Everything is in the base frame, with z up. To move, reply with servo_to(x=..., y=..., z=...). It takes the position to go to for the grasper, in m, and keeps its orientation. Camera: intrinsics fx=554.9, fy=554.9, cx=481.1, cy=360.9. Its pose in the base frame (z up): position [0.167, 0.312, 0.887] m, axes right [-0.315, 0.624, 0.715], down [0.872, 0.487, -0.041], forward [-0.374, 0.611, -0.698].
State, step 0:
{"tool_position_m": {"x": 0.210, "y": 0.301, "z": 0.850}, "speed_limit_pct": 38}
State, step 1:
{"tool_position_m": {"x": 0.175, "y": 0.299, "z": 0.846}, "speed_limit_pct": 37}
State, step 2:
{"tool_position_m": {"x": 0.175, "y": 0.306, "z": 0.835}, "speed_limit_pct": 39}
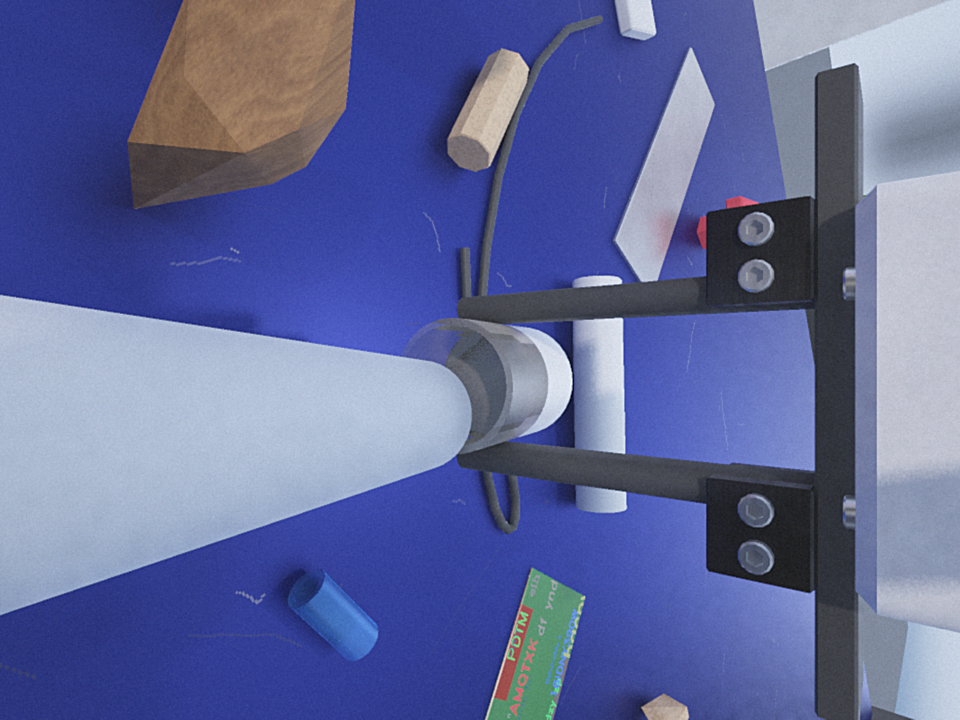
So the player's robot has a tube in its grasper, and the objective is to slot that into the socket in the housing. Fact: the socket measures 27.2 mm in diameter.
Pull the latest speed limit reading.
39%
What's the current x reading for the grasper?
0.175 m
